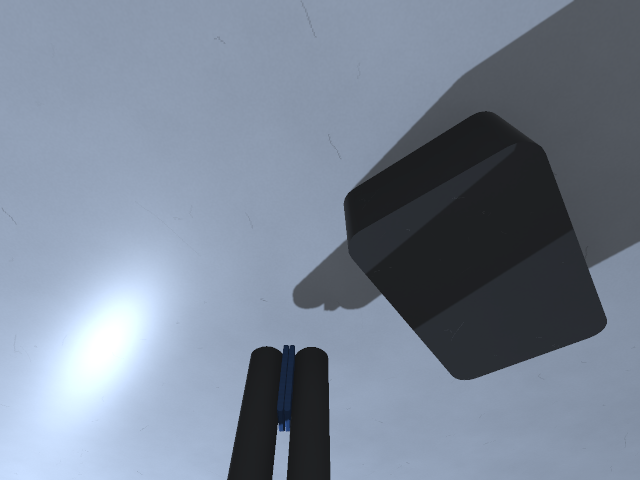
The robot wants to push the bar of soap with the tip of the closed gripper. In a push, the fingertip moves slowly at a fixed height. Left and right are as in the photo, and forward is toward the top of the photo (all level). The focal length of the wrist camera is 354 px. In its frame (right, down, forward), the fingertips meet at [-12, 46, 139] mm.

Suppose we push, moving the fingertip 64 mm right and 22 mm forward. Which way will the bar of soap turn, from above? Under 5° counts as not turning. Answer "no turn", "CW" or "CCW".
CCW

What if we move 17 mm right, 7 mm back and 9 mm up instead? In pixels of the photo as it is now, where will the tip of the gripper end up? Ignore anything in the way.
[333, 388]

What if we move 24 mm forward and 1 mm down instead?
[286, 311]
